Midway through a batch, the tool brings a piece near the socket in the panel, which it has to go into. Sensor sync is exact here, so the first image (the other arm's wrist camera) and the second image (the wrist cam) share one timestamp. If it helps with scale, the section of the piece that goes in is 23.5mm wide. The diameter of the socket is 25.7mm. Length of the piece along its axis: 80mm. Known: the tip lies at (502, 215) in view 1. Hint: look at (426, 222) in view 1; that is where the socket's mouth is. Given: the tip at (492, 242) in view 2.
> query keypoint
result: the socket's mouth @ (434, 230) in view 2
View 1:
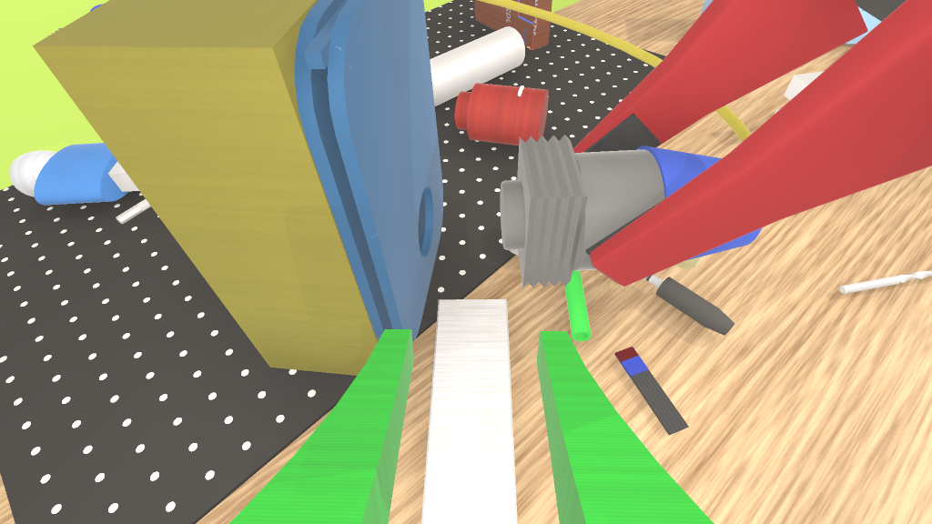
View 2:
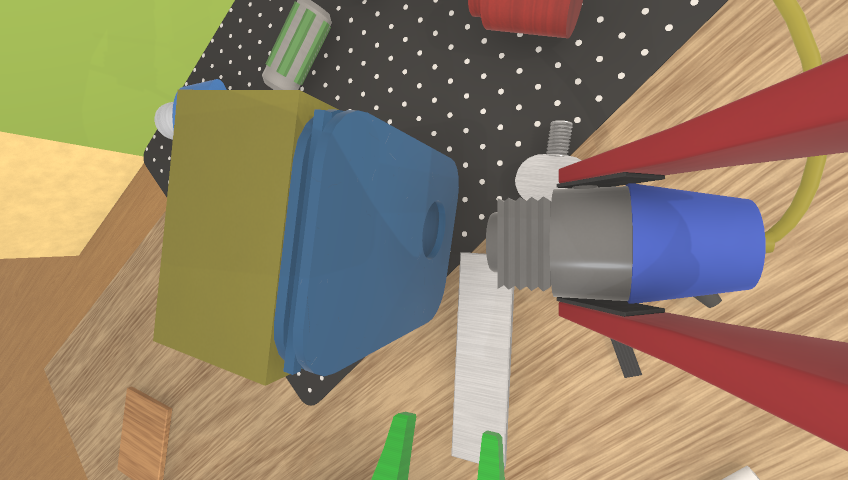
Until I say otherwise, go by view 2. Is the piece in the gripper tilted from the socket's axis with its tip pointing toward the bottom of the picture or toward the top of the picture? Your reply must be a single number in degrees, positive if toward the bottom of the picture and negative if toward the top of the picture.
9

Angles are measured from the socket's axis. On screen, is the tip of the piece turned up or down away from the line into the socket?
down

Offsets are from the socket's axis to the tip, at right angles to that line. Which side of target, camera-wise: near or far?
Near.

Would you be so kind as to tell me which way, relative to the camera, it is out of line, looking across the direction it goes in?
Toward the camera

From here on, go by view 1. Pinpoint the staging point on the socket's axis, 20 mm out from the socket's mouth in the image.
(482, 225)

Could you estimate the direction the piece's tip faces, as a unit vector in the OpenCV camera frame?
[-1.00, 0.05, 0.02]

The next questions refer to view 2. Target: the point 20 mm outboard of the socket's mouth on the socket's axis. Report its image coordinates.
(479, 237)

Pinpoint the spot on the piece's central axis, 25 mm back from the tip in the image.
(560, 242)

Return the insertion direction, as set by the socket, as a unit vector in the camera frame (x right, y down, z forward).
[-0.91, -0.15, 0.39]

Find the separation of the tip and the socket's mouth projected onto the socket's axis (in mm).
27.1

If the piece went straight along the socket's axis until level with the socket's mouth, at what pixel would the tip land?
(429, 232)

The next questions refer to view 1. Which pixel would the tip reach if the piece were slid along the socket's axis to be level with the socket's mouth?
(424, 211)

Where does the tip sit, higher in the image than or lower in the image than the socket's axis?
Higher

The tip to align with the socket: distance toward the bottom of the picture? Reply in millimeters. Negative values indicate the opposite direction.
3.6

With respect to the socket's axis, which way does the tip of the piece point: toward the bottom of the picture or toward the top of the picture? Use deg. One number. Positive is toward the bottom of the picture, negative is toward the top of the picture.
6

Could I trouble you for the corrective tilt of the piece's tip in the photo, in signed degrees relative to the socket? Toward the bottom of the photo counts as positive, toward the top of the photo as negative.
-6°
